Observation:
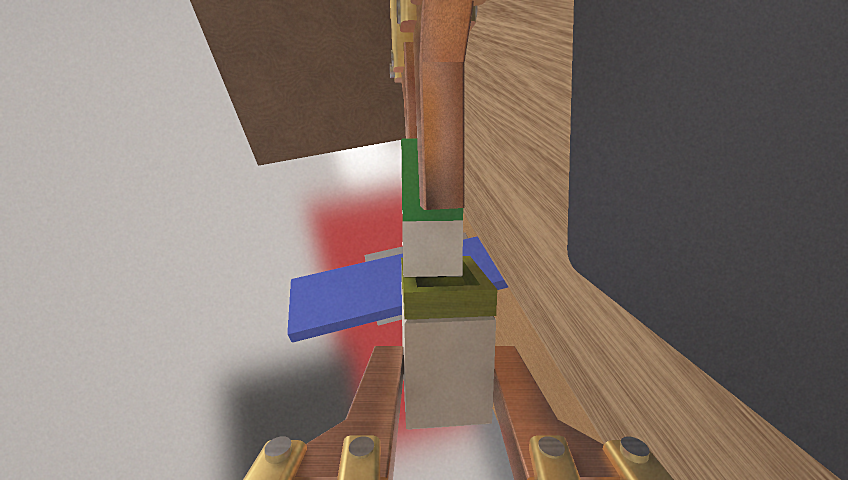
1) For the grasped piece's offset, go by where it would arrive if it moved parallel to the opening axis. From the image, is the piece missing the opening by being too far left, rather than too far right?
Yes
